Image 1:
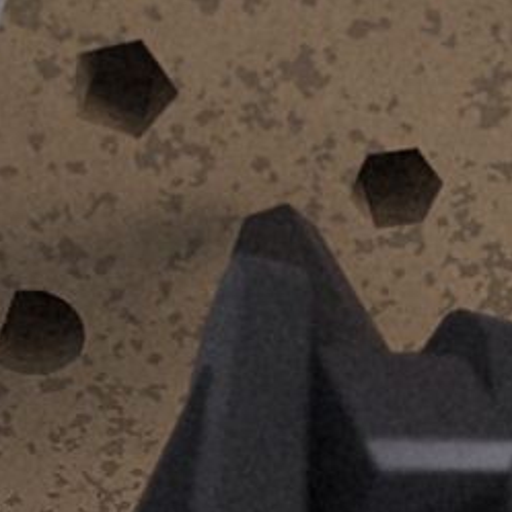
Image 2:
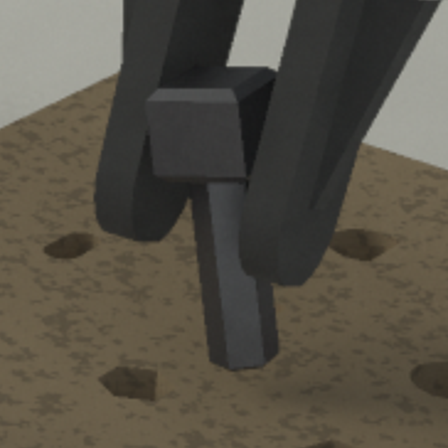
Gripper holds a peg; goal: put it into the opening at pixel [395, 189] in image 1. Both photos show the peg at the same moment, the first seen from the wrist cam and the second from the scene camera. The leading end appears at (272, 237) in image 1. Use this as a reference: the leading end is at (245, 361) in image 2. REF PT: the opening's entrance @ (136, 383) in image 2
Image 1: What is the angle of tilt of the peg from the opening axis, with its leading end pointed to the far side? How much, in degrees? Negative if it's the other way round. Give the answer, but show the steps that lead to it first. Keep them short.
Leading end at (272, 237)
20 mm back along its center line: (358, 404)
If it were straight, that would be at (282, 394)
The difference has a component of 32.1 px to the far side
At about 12.94 px/mm, that's 32.1 / 12.94 = 2.5 mm
Its tail end leans asin(2.5 / 20) = 7° that way, so its leading end points to the near side
Answer: -7

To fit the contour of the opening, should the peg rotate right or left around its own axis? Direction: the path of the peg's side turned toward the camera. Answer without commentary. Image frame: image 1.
Right

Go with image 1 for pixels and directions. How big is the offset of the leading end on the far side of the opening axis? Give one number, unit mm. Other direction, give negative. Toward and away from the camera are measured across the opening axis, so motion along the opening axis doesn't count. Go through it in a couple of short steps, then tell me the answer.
Image 1: leading end at (272, 237), opening at (395, 189)
Image 2: leading end at (245, 361), opening at (136, 383)
Let g be the gap along the axis, d the offset away from image 1's camera, and s the offset to the right in image 1
s ≈ -10.7 mm
In image 1 it looks 0.4 mm out along the axis: 0.46 g + 0.88 d + 0.13 s = 0.4
In image 2 it looks 3.5 mm out along the axis: 0.9 g + 0.44 d - 0.04 s = 3.5
Solving: g = 3.2 mm, d = 0.3 mm
Answer: 0.3

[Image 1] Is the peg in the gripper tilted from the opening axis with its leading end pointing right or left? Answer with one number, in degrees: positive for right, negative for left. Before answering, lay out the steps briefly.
Leading end at (272, 237)
20 mm back along its center line: (358, 404)
If it were straight, that would be at (282, 394)
The difference has a component of 70.7 px right
At about 16.23 px/mm, that's 70.7 / 16.23 = 4.4 mm
Its tail end leans asin(4.4 / 20) = 13° that way, so its leading end points left
Answer: -13
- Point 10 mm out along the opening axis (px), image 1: (416, 247)
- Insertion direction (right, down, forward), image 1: [-0.11, -0.43, 0.90]
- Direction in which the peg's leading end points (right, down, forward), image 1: [-0.34, -0.48, 0.81]
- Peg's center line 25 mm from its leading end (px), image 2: (217, 123)
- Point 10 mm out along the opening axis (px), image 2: (147, 294)
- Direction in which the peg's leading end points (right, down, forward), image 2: [0.14, 0.94, 0.32]
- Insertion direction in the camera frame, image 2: [-0.07, 0.89, 0.45]
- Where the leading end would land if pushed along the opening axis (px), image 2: (241, 390)
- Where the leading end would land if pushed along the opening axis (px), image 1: (271, 219)
